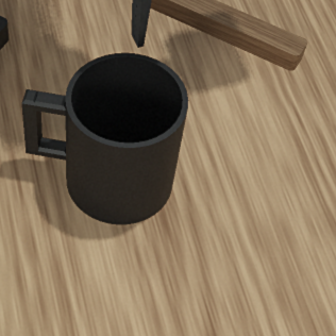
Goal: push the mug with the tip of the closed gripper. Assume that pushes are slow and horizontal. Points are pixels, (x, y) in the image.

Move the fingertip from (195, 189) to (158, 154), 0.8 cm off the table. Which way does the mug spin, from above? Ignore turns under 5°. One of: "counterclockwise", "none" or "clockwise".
counterclockwise
